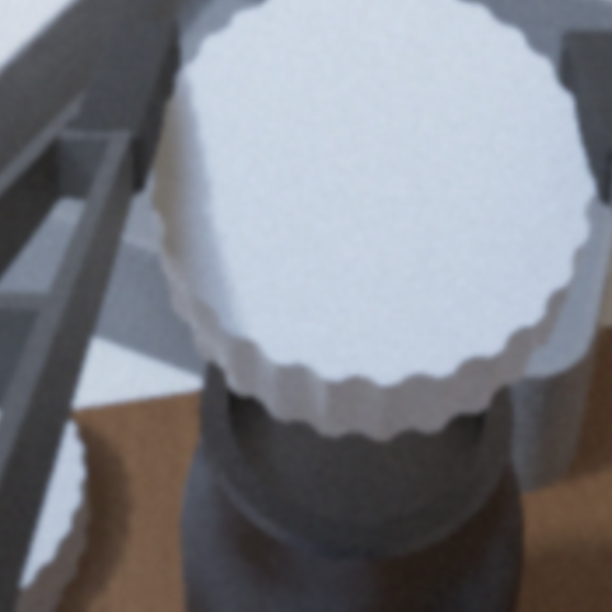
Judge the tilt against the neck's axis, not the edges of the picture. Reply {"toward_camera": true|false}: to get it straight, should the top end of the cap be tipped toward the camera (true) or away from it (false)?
{"toward_camera": false}
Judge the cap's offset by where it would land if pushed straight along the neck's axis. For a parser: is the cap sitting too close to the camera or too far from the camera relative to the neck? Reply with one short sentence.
It is too close to the camera.
